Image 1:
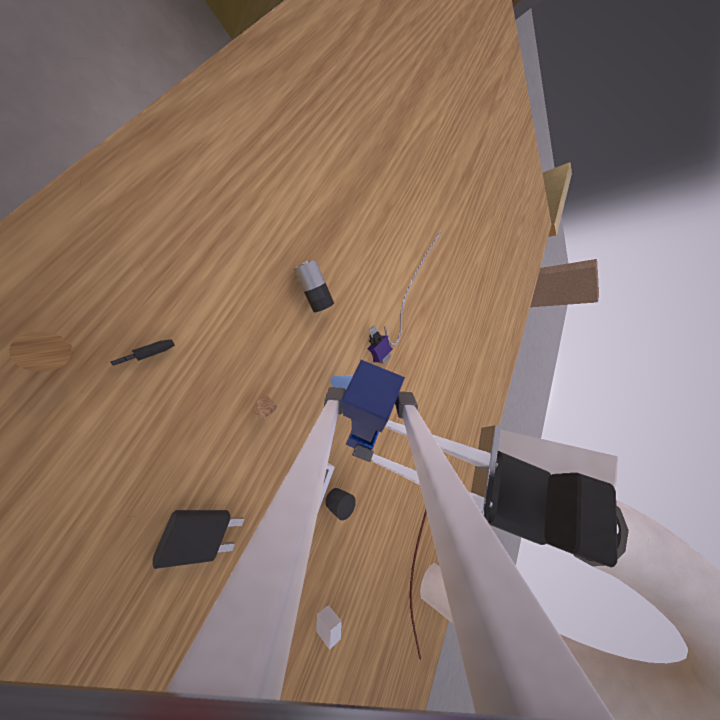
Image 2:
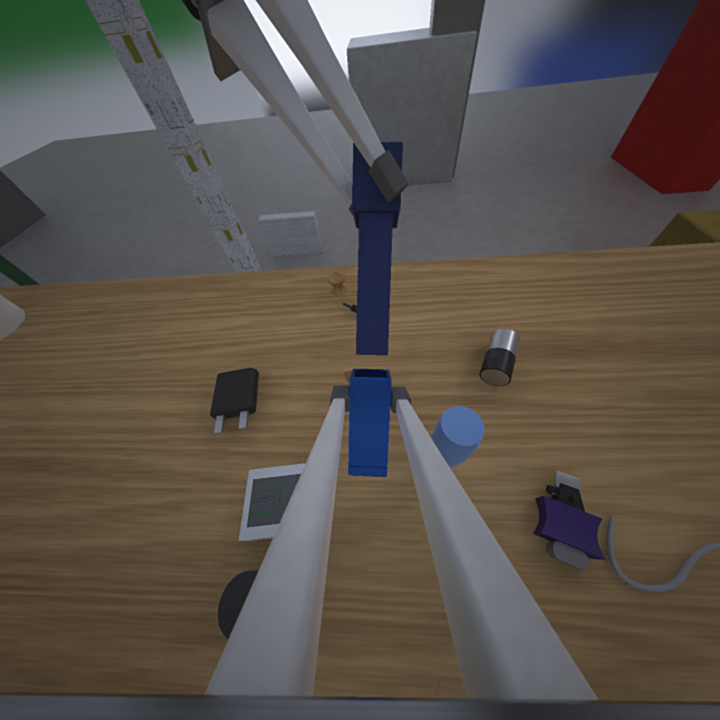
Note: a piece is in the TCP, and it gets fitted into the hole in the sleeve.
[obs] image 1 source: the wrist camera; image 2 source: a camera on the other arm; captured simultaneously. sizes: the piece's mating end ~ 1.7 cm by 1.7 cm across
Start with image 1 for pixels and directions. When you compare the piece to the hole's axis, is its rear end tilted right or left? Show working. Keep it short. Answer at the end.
Tip at (365, 428)
50 mm back along its center line: (368, 414)
If it were straight, that would be at (375, 417)
The difference has a component of 7.1 px left
At about 1.5 px/mm, that's 7.1 / 1.5 = 4.7 mm
Its rear end leans asin(4.7 / 50) = 5° that way, so its tip points right
So: left

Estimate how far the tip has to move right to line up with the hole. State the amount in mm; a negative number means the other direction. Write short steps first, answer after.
Tip at (365, 428), hole at (366, 431)
Gap along the axis ≈ 10.2 mm
Pushed straight in, it lands at (363, 430)
Its miss has a component of 2.3 px left
Scale that way ≈ 1.15 px/mm
Offset = 2.3 / 1.15 = 2.0 mm
So: 2.0

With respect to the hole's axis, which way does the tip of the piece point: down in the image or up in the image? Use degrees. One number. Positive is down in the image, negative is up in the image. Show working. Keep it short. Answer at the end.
Tip at (365, 428)
50 mm back along its center line: (368, 414)
If it were straight, that would be at (375, 417)
The difference has a component of 2.8 px up in the image
At about 1.53 px/mm, that's 2.8 / 1.53 = 1.8 mm
Its rear end leans asin(1.8 / 50) = 2° that way, so its tip points down in the image
So: 2

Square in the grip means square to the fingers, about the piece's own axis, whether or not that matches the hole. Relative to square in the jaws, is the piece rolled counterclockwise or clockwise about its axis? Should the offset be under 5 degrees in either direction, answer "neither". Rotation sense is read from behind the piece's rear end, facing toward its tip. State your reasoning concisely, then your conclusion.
Across its tip, its midline runs from (355, 424) to (374, 432)
Square in the fingers, that would run from (355, 427) to (375, 428)
So it's rolled about 20° clockwise
So: clockwise
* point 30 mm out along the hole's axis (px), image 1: (371, 426)
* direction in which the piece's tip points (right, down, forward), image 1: [-0.02, 0.42, 0.91]
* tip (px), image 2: (372, 354)
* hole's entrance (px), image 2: (370, 372)
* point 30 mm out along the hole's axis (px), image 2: (372, 318)
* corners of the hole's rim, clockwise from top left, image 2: (355, 368), (386, 369), (387, 377), (353, 376)
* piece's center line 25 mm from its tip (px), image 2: (373, 308)
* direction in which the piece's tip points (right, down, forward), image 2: [-0.03, 1.00, 0.09]
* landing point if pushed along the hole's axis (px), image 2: (371, 371)
